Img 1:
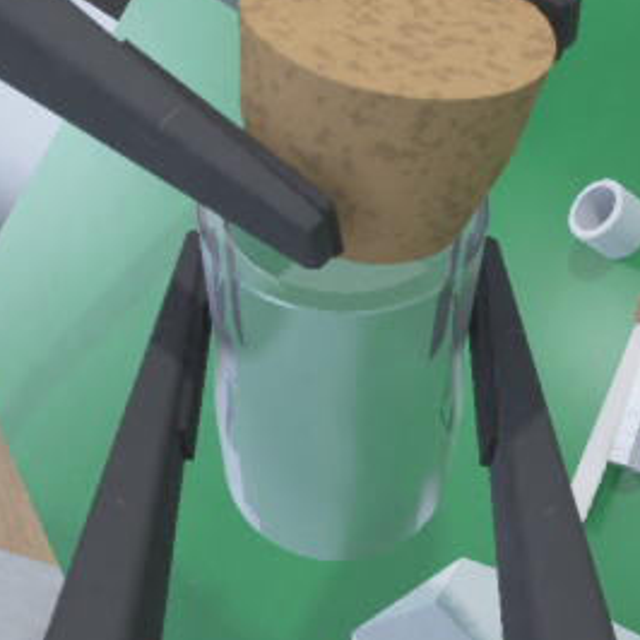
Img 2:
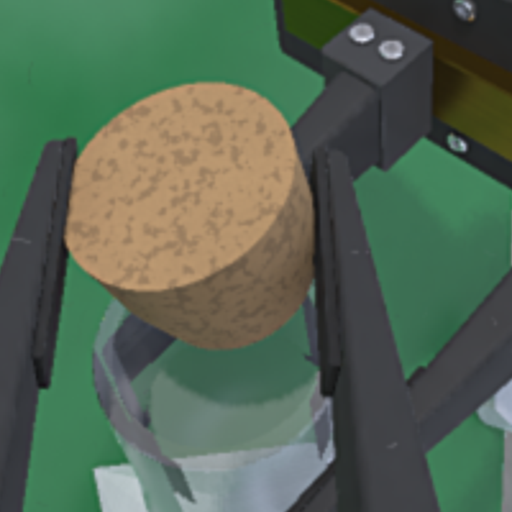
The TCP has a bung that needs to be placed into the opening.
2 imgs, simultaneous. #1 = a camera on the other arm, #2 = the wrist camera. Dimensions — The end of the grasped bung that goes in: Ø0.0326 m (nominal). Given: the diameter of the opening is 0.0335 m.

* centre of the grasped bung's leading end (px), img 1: (363, 192)
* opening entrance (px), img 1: (343, 196)
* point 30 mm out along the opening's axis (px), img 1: (347, 14)
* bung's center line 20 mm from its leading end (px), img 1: (391, 50)
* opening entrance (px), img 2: (216, 344)
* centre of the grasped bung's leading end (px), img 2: (233, 270)
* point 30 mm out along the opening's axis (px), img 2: (183, 235)
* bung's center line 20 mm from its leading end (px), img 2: (187, 198)
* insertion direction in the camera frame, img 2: [0.14, 0.68, 0.72]
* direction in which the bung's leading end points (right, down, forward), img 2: [0.33, 0.64, 0.70]
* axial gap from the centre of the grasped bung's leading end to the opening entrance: 9.2 mm
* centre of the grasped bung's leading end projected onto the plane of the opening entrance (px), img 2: (240, 301)
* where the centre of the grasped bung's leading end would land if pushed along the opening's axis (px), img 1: (361, 240)
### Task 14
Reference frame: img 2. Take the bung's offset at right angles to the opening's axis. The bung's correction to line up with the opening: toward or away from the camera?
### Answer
Toward
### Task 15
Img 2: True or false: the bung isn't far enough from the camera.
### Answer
False
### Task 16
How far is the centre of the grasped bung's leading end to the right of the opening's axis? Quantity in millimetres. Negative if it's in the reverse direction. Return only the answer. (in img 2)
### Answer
5.6
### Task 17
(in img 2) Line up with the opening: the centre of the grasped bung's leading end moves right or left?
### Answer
left
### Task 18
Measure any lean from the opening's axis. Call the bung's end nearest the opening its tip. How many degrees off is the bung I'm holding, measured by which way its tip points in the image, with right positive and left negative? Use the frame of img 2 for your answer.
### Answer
11°
